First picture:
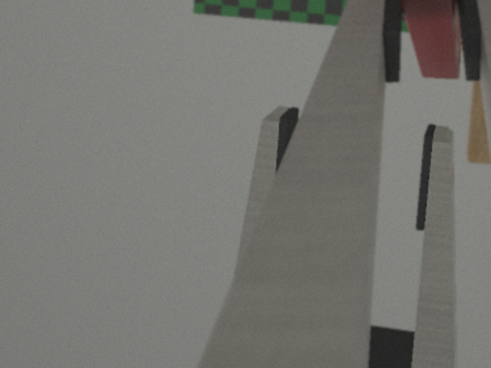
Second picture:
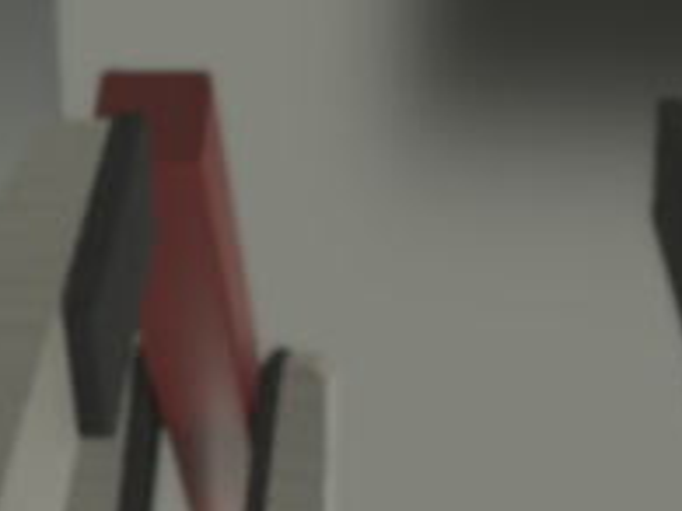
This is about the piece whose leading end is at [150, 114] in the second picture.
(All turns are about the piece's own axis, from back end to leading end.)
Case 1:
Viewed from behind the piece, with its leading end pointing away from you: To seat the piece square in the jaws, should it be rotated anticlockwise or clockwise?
Anticlockwise
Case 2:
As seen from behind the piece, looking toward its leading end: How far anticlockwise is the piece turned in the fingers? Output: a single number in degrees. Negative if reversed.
-5.5
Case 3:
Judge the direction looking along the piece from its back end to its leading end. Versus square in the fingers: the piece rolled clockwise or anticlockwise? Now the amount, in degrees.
Clockwise, 5.5°
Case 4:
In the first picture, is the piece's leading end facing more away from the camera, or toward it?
Away
